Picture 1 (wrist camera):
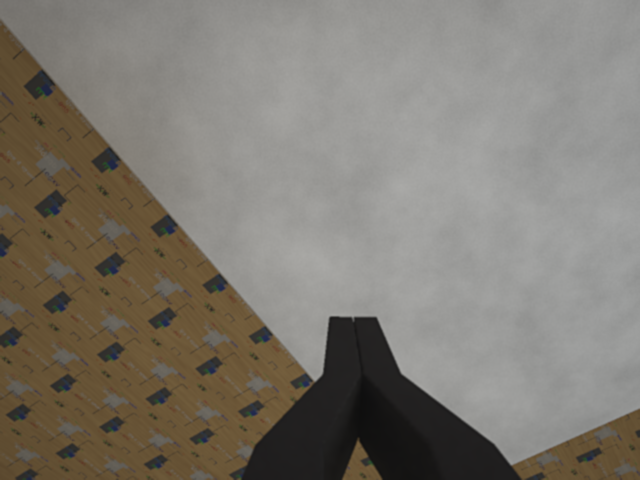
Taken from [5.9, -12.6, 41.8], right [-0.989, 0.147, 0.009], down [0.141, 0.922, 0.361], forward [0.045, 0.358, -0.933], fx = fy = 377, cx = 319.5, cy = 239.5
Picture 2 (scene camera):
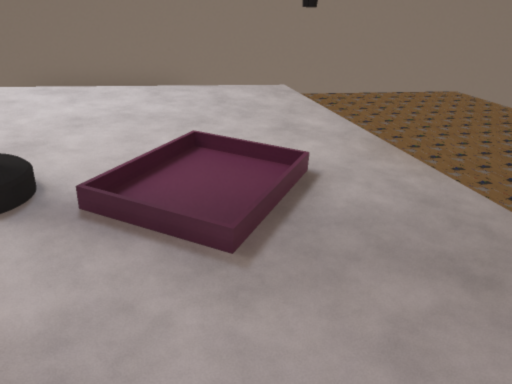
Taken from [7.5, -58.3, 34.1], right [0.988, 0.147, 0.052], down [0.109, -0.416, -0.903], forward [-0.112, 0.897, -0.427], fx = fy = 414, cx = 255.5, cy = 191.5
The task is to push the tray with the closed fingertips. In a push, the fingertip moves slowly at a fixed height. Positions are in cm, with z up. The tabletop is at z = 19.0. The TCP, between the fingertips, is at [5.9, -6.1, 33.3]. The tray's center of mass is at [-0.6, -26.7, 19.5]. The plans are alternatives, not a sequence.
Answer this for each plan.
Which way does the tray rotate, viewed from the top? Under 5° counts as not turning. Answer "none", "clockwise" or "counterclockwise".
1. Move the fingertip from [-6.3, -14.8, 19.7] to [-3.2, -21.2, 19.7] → clockwise
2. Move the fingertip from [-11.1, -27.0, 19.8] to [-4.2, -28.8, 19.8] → counterclockwise
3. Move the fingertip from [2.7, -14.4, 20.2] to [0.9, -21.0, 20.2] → none
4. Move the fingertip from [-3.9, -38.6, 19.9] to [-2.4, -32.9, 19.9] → none
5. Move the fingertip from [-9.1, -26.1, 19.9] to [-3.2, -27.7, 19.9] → counterclockwise
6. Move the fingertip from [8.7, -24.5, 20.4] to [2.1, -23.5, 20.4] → counterclockwise
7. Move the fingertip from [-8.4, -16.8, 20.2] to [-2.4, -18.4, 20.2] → clockwise
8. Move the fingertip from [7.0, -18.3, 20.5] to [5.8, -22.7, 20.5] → clockwise
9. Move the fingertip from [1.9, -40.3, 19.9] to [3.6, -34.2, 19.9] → counterclockwise
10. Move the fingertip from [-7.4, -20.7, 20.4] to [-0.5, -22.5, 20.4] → clockwise
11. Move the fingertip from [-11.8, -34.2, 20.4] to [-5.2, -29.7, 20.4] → counterclockwise
